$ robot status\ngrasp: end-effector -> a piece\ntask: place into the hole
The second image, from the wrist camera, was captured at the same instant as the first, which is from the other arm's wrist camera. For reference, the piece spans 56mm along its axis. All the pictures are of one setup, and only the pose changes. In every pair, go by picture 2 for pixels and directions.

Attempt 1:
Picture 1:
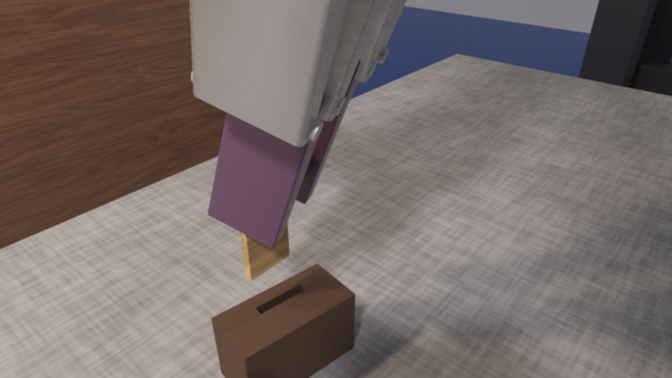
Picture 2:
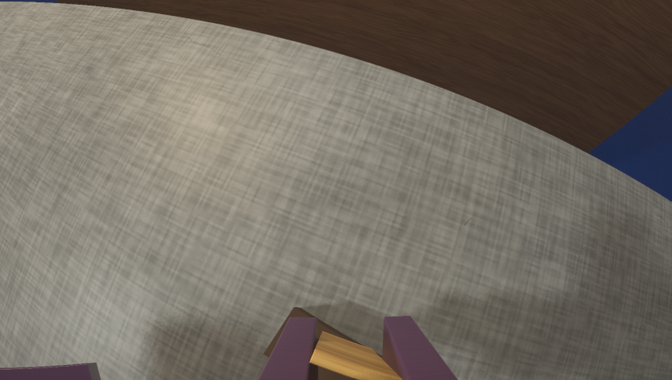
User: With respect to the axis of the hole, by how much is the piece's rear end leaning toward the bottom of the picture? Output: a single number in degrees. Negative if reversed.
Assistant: 0
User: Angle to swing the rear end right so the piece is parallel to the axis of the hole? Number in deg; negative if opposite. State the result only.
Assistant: 0
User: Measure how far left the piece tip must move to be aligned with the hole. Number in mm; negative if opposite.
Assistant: 3
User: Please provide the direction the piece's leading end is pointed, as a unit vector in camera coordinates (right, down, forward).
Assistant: [-0.01, 0.34, 0.94]
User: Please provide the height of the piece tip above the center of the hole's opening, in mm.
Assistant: 11 mm

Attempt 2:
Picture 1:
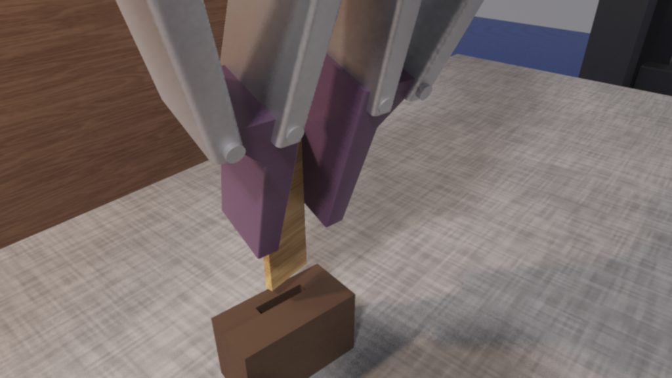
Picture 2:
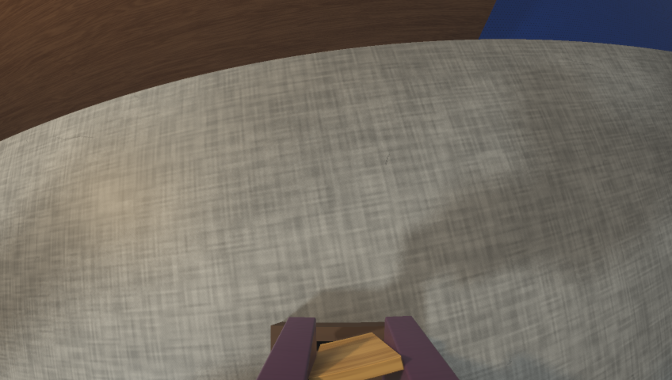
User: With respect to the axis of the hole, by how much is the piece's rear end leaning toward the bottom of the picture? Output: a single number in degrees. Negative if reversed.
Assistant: 0
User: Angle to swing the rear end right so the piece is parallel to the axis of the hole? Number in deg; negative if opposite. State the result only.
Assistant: 0
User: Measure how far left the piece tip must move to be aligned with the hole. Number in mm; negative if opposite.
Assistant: 4
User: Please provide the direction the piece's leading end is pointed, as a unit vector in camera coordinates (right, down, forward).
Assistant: [0.00, 0.32, 0.95]
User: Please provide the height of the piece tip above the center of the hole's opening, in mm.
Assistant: 7 mm

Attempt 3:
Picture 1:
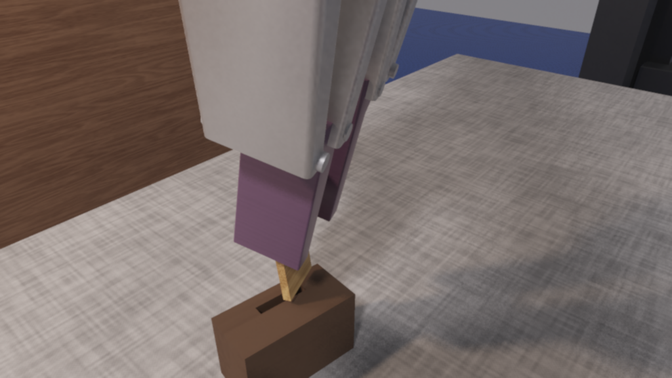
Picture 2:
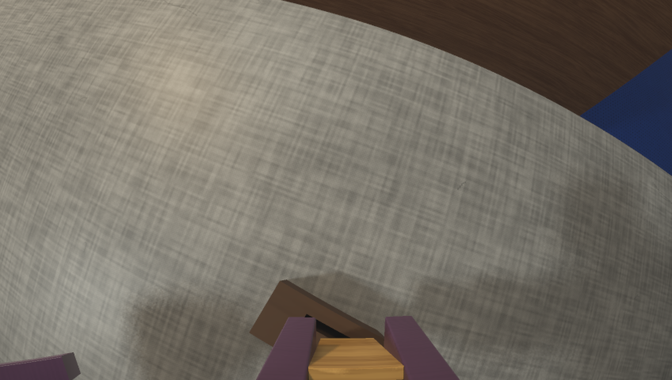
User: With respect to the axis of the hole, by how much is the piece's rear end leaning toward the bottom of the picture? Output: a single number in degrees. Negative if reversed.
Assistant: -5
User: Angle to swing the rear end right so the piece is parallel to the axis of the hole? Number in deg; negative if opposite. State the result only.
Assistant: 3
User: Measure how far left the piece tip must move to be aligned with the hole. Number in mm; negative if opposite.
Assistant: 7
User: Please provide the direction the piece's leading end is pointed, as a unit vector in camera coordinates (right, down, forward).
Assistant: [0.00, 0.32, 0.95]
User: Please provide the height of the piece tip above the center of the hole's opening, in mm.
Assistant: 3 mm

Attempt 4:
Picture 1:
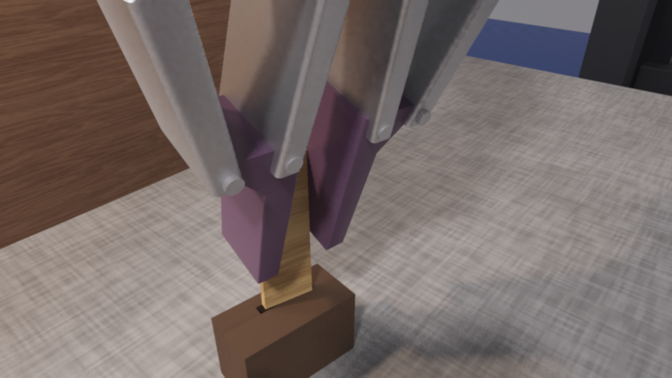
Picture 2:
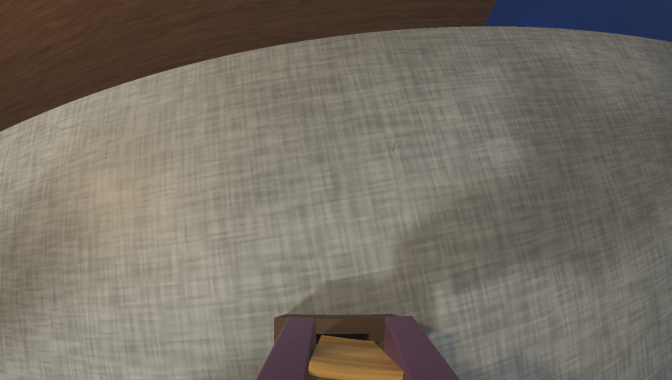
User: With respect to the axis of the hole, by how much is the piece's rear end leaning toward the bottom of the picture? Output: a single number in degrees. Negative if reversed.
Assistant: -1
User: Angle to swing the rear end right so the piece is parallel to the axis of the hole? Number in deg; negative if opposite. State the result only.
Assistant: 0
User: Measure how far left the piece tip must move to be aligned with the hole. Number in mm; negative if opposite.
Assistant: 2
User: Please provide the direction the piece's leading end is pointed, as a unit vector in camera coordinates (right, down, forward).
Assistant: [0.00, 0.32, 0.95]
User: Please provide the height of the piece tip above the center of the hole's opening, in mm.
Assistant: 0 mm

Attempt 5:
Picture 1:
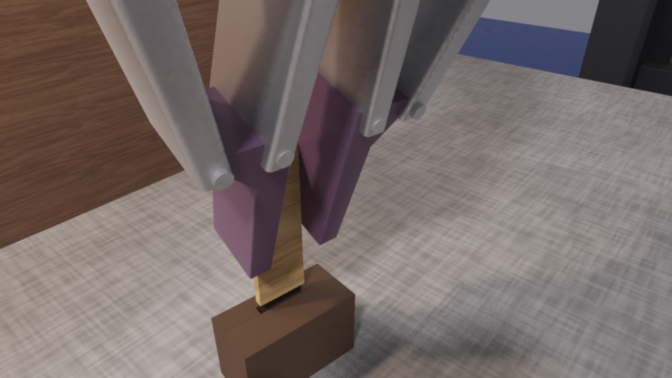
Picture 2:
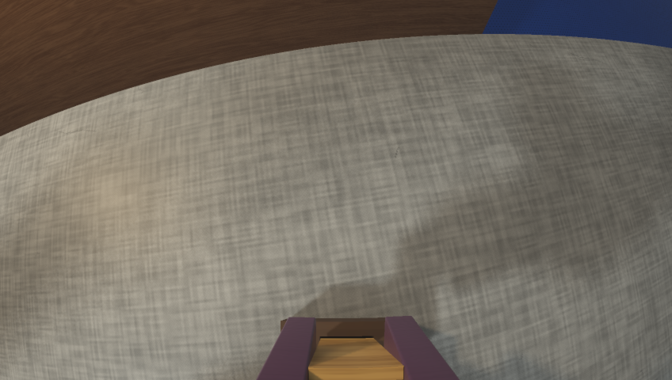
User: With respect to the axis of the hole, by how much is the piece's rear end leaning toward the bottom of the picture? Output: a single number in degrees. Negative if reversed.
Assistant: 0
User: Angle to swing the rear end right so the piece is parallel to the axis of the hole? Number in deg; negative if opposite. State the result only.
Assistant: 0
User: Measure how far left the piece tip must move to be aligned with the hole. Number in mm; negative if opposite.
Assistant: 0
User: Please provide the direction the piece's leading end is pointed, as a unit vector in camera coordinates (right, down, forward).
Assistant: [0.00, 0.32, 0.95]
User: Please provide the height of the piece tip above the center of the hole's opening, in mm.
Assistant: 3 mm

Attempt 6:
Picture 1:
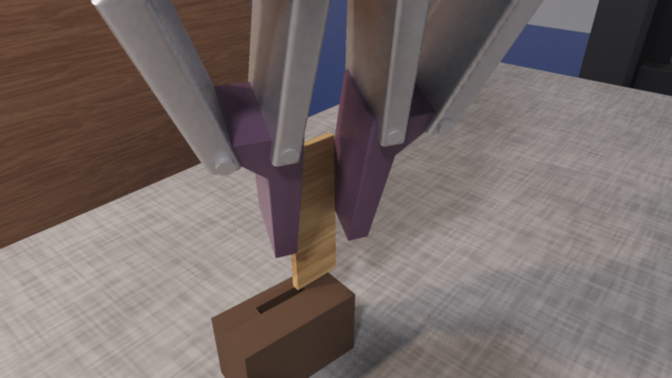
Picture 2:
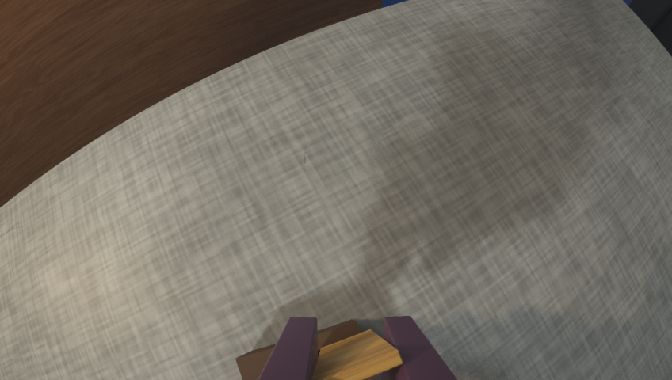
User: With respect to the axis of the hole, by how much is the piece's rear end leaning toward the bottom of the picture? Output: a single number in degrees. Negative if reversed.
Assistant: 1
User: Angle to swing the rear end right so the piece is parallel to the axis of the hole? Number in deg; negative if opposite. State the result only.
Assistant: 1
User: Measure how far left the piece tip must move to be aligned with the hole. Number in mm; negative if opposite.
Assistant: 15
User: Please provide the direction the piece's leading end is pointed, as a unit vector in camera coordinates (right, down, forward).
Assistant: [0.00, 0.32, 0.95]
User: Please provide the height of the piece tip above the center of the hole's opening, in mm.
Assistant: 0 mm
